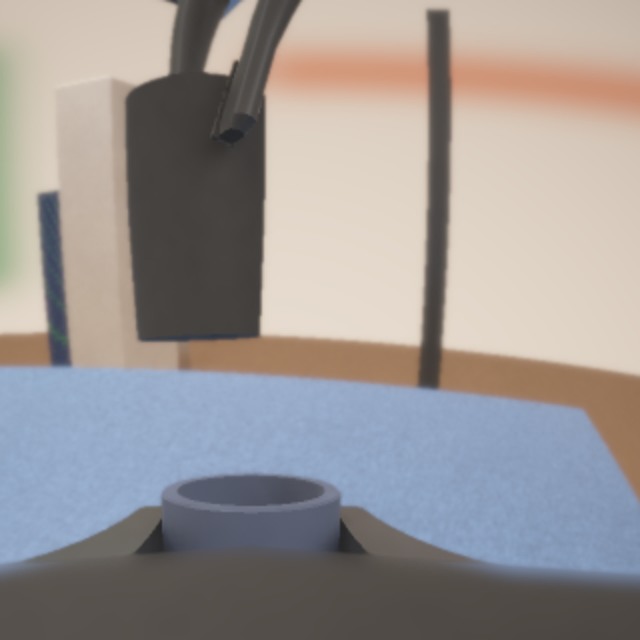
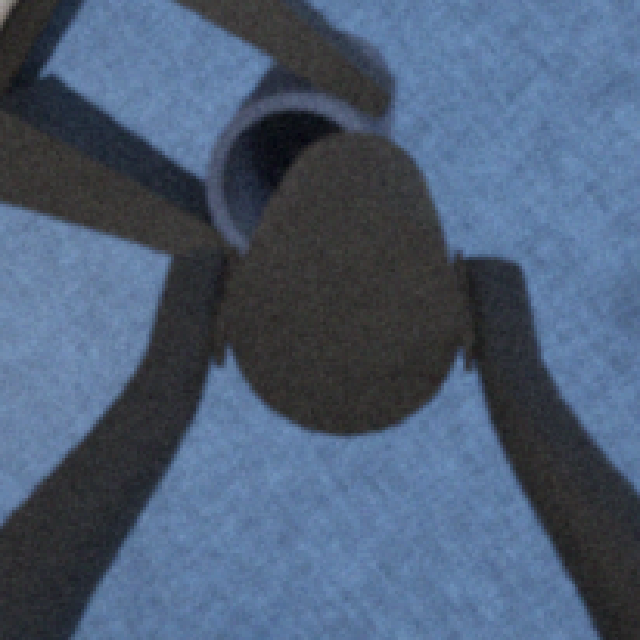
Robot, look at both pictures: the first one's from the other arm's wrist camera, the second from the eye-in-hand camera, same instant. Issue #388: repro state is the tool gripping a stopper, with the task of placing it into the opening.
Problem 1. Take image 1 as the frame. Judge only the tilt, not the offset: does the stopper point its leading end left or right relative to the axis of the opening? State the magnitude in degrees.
right, 1°

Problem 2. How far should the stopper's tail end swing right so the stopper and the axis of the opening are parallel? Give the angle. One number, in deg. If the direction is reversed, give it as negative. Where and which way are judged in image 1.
+1

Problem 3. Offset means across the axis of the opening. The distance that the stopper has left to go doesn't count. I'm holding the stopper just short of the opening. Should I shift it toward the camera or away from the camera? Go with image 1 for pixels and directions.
I should shift it toward the camera.

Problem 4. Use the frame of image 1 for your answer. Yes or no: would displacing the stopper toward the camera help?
Yes
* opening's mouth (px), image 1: (251, 488)
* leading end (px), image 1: (199, 338)
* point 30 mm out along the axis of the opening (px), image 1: (251, 312)
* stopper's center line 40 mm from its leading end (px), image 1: (195, 129)
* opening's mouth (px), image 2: (295, 184)
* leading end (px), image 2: (356, 205)
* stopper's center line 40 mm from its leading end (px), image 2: (346, 299)
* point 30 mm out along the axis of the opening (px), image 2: (274, 238)
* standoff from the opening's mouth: 25.9 mm
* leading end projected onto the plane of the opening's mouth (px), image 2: (364, 162)
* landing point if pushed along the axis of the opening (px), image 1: (200, 480)

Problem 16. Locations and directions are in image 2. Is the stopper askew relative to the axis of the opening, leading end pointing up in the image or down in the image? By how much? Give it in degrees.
down, 1°
